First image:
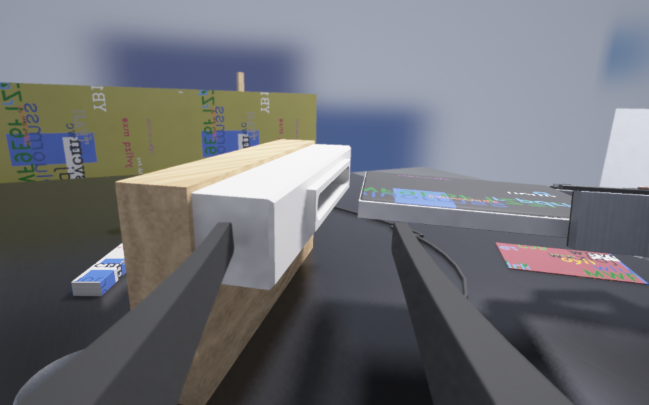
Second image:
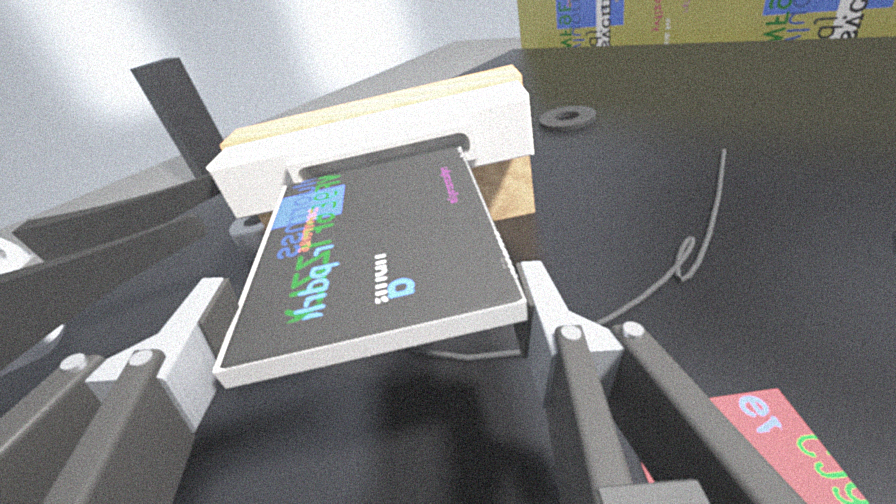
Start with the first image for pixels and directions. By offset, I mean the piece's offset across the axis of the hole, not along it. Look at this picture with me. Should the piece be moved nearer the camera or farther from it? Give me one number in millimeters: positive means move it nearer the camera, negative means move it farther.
-2.9 mm
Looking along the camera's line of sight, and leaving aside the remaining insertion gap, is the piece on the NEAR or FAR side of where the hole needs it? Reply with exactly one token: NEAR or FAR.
NEAR
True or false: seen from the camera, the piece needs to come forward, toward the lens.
False
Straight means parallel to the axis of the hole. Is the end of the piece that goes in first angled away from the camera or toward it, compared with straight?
toward
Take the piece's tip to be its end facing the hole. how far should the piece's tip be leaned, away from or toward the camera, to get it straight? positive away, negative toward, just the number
+5°
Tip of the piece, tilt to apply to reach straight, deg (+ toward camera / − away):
-5°
